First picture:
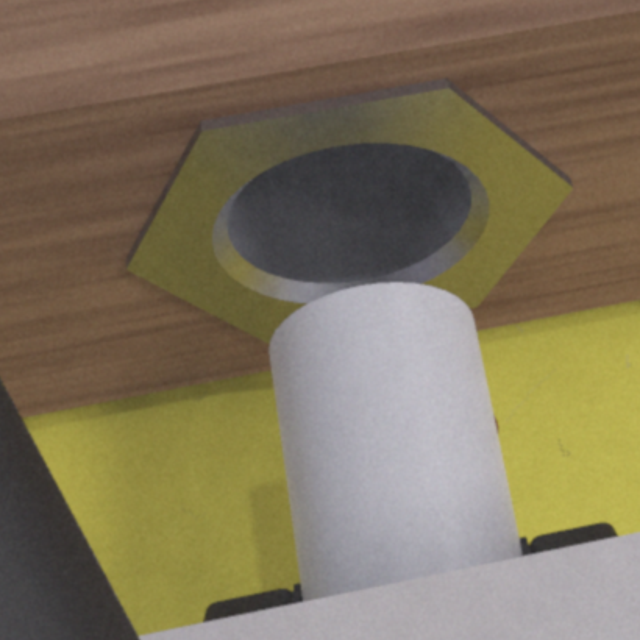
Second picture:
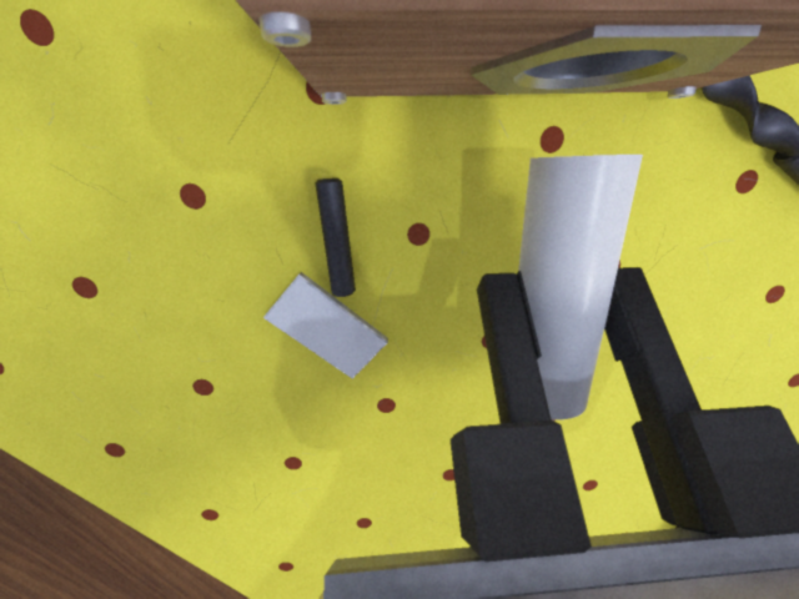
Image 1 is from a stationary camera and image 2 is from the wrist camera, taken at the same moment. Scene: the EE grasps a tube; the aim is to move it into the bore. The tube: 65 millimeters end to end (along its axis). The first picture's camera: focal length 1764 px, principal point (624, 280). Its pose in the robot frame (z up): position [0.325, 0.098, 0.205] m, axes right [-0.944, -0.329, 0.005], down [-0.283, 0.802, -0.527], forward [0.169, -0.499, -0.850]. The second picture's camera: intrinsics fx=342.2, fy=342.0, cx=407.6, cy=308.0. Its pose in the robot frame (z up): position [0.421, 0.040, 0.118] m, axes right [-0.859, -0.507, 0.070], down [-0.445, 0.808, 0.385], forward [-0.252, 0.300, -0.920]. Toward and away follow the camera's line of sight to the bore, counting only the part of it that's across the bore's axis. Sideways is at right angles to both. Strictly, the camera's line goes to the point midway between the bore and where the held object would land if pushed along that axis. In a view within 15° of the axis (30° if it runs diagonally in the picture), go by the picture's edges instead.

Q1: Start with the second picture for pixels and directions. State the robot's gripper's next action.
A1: It's lined up and straight, so slide it straight in.
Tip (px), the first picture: (372, 339)
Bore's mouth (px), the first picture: (353, 228)
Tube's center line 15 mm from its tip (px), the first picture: (393, 459)
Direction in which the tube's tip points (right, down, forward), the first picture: [-0.22, -0.83, 0.51]
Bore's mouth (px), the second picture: (592, 73)
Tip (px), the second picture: (583, 156)
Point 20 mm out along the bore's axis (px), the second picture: (576, 175)
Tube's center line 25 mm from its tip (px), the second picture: (565, 264)
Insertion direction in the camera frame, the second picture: [-0.02, -0.92, -0.39]
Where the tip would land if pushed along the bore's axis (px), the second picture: (596, 71)
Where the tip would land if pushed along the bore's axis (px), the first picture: (352, 221)
